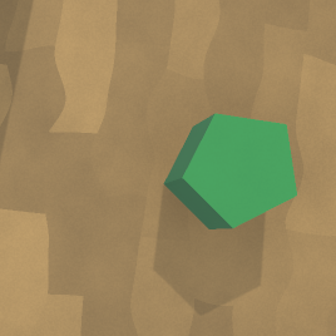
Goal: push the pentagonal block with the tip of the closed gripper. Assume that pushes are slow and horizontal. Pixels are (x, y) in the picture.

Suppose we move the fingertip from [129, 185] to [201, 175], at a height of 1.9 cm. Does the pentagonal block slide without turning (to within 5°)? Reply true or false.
true
